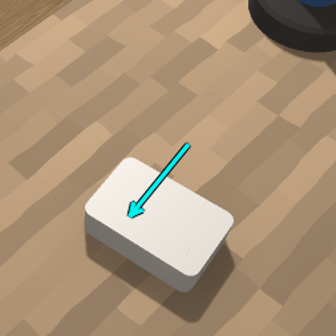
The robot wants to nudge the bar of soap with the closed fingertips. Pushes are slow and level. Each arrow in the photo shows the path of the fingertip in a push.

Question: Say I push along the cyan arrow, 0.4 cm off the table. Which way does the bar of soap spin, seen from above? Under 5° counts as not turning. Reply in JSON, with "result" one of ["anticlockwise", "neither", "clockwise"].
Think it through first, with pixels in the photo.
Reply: The push goes from (187, 145) to (130, 215).
In the photo, it goes mostly down.
The center of mass is at (156, 223). Projected to the push's height, it's at (155, 229).
The push's line passes left of the center of mass.
Pushing down, left of the center of mass, turns it counterclockwise.
Answer: {"result": "anticlockwise"}
